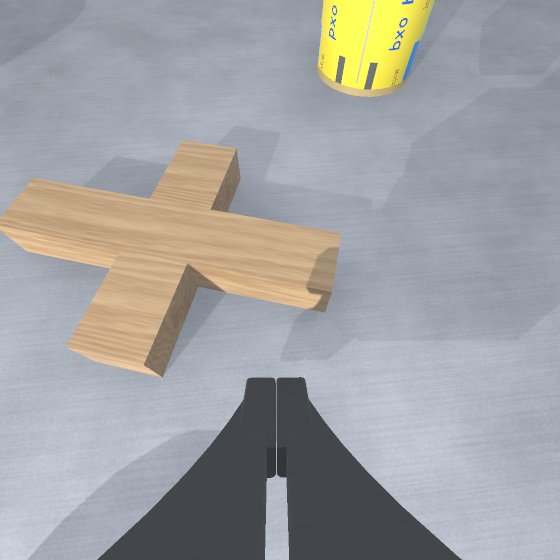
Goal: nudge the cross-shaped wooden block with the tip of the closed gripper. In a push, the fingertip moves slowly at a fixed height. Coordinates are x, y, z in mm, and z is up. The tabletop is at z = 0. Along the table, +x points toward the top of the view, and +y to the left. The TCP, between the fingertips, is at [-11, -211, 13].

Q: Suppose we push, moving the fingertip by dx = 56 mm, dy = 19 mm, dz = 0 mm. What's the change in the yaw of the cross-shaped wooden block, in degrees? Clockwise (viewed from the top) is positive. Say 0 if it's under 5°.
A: -13
